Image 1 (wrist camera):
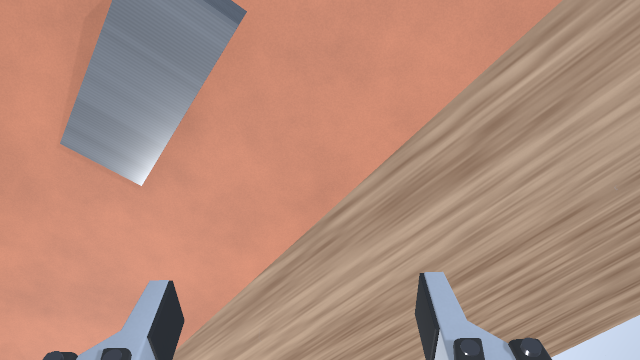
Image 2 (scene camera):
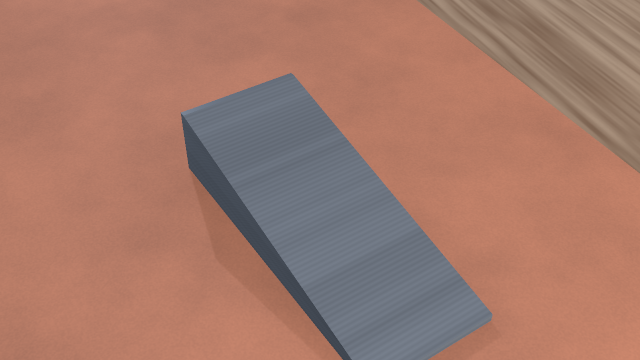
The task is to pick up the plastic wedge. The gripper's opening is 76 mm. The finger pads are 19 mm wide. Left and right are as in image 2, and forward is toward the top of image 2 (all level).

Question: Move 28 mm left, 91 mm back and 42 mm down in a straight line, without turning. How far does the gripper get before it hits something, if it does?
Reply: All the way
